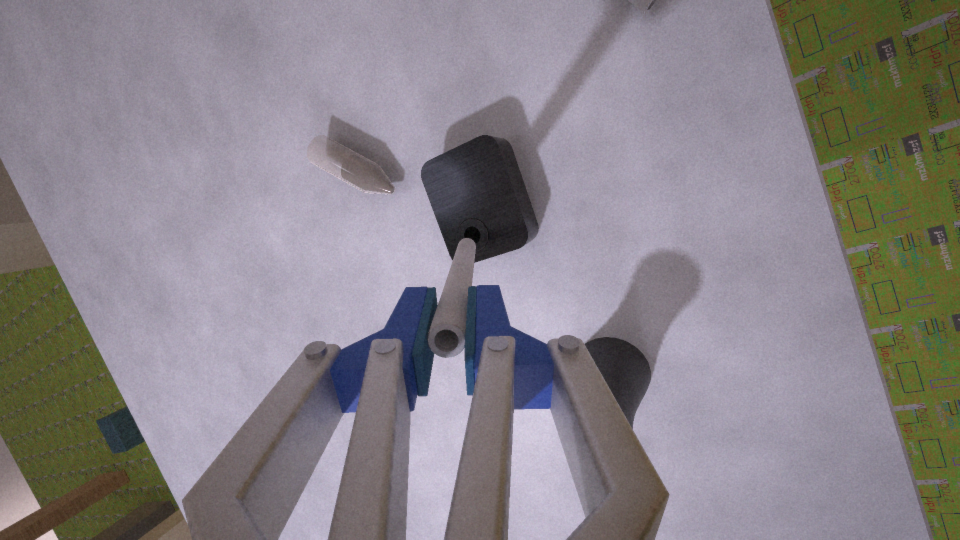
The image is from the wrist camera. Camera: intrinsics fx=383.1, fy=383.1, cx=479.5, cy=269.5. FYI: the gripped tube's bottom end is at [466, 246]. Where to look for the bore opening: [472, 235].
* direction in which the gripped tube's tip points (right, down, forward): [0.01, -0.26, 0.96]
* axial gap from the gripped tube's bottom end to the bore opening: 16.1 mm
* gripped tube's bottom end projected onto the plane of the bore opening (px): [478, 241]
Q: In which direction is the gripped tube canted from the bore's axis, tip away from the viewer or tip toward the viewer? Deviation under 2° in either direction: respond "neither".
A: away
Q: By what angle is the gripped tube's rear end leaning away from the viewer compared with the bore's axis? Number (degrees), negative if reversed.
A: -19
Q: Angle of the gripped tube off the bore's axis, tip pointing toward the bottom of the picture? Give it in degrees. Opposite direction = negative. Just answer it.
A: -9
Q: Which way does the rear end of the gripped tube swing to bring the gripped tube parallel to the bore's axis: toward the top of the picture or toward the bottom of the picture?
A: up
